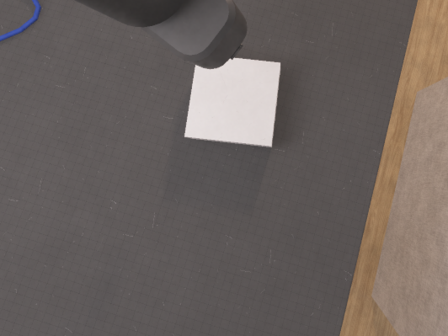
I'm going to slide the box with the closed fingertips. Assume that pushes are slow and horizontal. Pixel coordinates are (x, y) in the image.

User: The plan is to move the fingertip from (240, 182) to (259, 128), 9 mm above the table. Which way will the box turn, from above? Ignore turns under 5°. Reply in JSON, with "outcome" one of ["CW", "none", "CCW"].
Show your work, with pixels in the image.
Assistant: In the image, it goes mostly up.
The center of mass is at (235, 101).
The push's line passes right of the center of mass.
Pushing up, right of the center of mass, turns it counterclockwise.
Answer: {"outcome": "CCW"}
